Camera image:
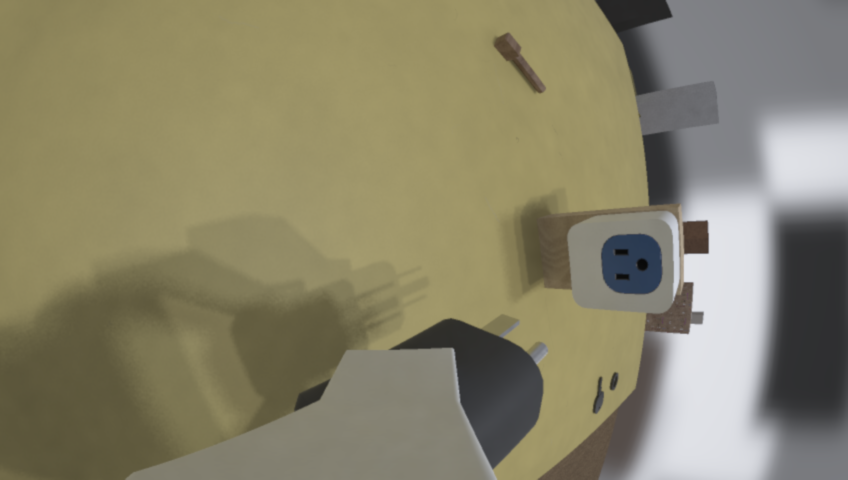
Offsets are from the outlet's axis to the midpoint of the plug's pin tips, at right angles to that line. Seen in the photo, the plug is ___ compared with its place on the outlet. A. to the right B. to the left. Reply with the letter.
B
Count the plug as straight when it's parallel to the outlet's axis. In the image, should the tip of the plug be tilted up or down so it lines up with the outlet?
down
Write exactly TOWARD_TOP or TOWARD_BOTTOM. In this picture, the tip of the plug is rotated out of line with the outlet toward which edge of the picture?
TOWARD_TOP
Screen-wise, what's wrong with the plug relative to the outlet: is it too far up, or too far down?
It's too far down on the screen.
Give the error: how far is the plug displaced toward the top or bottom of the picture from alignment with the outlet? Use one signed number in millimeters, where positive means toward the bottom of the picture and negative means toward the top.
+3.0 mm
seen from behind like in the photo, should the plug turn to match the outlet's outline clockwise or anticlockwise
anticlockwise
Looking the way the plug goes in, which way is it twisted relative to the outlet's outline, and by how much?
Clockwise, 11°
